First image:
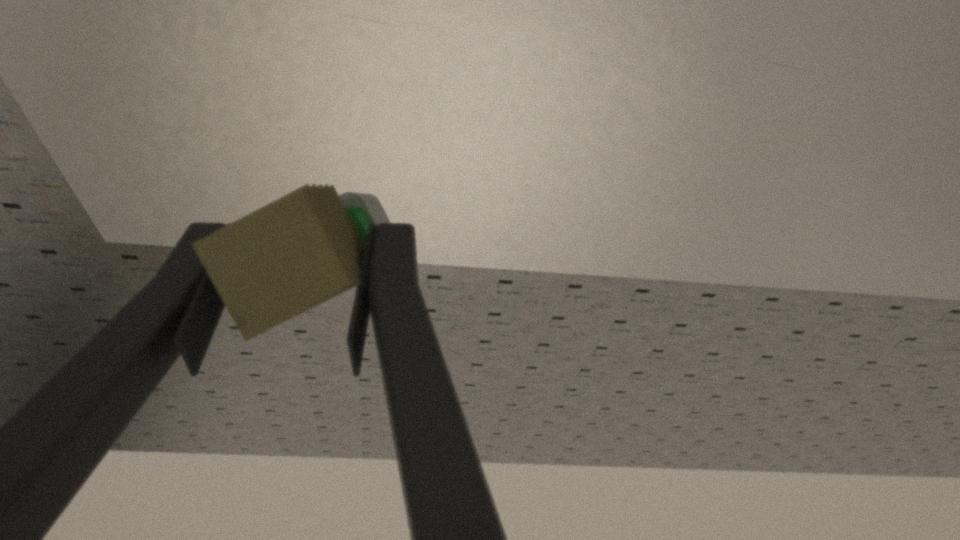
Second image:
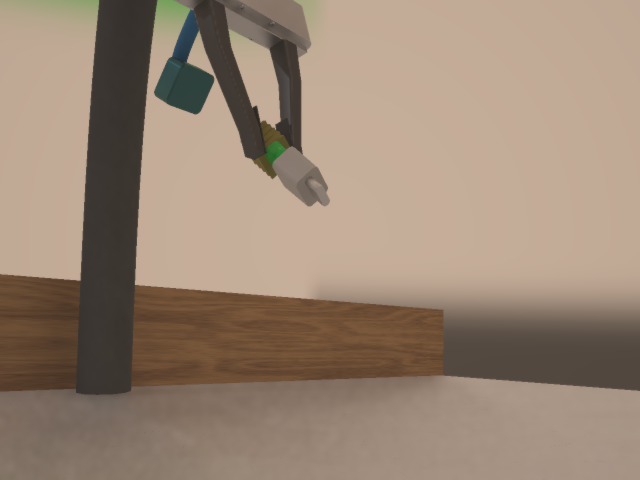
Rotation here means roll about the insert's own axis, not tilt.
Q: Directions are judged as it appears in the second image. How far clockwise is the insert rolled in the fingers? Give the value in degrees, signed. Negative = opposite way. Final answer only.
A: 27
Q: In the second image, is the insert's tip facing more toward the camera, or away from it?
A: Toward
